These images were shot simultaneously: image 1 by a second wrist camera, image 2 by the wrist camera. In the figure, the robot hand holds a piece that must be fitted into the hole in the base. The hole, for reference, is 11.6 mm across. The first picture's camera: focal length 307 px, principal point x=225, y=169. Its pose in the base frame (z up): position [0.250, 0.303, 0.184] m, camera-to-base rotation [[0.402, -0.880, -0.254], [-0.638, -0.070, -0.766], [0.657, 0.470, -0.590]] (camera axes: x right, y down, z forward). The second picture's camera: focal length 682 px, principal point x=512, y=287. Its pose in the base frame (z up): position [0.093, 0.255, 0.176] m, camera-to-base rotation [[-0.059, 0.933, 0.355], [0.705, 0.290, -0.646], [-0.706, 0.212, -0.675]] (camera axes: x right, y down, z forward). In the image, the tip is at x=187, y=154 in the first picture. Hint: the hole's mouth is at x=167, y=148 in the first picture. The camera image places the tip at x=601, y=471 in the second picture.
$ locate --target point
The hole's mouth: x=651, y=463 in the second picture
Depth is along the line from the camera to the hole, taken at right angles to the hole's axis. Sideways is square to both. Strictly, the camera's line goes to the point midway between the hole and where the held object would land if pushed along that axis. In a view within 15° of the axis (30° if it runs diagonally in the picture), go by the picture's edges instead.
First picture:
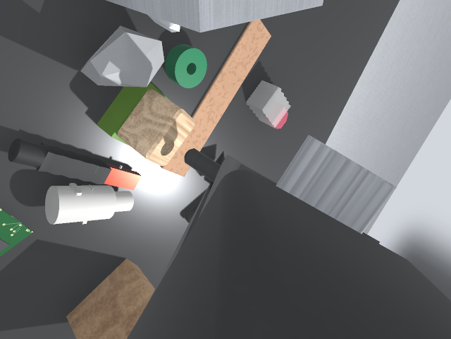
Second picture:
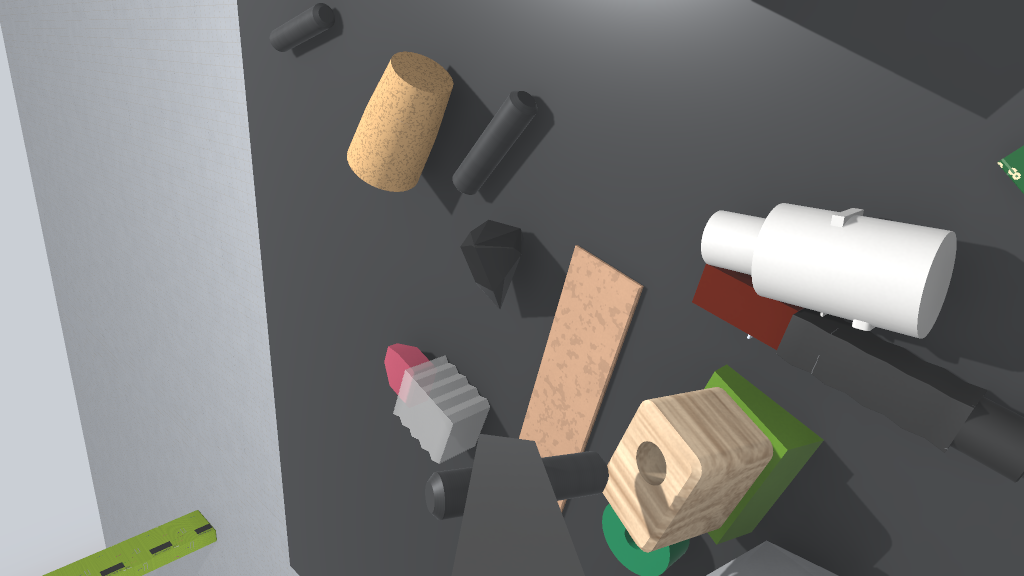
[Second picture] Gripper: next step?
Tilt the piece's rear end 4° toward the bottom of the picture and 6° nearer to the camera, pivoting on its tip. Move the piece 1.1 mm toward the bottom of the picture and 5.8 mm nearer to the camera. Then guide it straight in.
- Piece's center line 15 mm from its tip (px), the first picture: x=206, y=166
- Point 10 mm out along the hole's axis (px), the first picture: x=178, y=156
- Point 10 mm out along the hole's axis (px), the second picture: x=621, y=470
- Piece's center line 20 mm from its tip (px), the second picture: x=532, y=481
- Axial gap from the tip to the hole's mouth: 12.1 mm
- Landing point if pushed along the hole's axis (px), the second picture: x=636, y=462
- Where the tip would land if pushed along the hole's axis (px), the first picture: x=174, y=144
